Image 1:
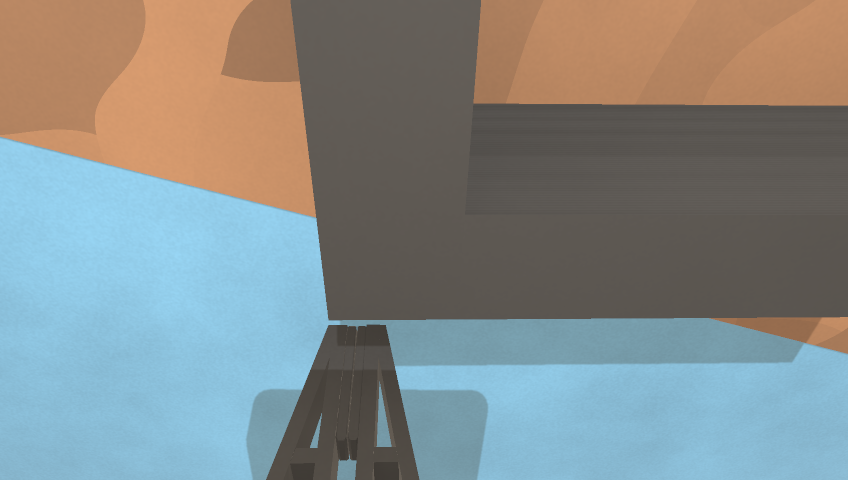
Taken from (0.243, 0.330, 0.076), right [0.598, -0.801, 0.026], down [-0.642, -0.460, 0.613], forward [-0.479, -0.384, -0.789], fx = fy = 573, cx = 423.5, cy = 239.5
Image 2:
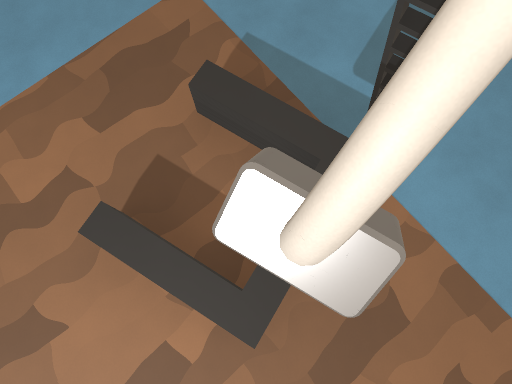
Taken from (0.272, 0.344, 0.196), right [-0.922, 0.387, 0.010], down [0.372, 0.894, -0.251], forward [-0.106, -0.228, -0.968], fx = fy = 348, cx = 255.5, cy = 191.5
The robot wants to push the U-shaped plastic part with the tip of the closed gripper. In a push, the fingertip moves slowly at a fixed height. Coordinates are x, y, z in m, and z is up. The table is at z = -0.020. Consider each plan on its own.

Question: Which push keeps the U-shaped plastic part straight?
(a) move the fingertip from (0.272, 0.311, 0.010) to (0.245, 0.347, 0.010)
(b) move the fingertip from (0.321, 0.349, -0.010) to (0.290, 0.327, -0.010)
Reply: (b)

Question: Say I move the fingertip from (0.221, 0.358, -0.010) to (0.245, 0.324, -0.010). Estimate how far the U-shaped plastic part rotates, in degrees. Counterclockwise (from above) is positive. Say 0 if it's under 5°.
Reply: 0

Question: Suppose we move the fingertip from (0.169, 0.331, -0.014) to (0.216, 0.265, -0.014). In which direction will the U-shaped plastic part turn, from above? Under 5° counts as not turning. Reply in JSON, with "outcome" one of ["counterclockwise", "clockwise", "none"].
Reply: {"outcome": "counterclockwise"}

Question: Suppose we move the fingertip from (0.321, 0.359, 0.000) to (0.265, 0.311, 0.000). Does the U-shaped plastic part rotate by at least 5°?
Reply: No

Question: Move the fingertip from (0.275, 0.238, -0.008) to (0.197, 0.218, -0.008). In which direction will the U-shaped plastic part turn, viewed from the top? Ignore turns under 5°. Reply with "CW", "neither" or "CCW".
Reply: CW

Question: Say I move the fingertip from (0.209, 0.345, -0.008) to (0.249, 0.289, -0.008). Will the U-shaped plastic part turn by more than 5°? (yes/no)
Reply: yes

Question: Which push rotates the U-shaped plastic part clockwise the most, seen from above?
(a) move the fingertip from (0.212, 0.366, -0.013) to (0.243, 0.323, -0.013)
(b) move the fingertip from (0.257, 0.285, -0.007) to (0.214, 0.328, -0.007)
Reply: (b)

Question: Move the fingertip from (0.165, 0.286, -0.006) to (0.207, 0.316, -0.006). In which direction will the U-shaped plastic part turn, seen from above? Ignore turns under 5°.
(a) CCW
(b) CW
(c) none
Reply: b

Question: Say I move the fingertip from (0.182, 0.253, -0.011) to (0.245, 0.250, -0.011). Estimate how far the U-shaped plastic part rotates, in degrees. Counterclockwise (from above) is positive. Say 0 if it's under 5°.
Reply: 13

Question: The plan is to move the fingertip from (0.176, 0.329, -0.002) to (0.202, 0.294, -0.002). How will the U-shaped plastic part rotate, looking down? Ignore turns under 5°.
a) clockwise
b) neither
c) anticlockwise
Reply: c

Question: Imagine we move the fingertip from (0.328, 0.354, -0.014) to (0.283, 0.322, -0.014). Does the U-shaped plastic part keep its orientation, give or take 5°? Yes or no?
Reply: Yes

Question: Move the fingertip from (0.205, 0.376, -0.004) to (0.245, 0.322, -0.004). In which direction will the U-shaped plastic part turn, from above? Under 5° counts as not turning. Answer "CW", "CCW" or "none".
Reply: none

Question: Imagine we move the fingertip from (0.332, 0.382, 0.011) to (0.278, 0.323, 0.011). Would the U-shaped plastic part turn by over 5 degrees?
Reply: No.
